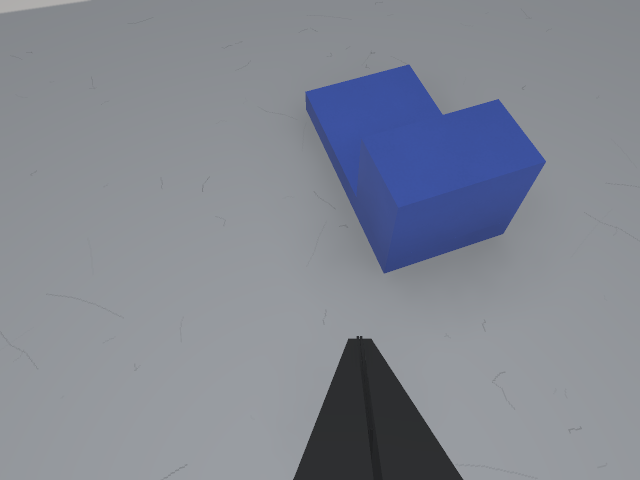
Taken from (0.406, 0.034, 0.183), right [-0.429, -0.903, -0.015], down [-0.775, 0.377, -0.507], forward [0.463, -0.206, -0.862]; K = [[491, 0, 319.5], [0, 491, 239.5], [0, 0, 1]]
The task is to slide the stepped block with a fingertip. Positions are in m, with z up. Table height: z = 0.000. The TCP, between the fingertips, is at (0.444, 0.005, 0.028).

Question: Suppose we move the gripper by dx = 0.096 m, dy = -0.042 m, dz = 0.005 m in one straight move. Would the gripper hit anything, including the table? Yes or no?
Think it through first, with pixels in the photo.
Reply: Path of the gripper's tip: (358, 357) to (342, 107)
Height above the table: 0.028 m to 0.034 m
After 0.075 m, a finger hits the stepped block at (360, 147).
Answer: Yes

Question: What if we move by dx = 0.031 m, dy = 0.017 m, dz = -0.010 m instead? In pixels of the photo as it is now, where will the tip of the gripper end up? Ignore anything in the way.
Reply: (275, 308)

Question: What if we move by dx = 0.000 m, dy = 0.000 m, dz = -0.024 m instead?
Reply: (355, 376)
